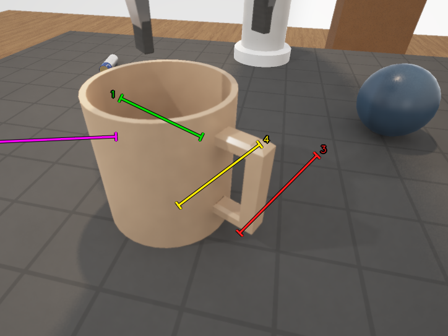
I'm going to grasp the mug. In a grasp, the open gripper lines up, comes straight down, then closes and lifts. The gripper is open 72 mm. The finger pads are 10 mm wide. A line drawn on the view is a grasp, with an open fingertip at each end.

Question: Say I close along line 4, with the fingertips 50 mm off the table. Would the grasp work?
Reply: Yes.
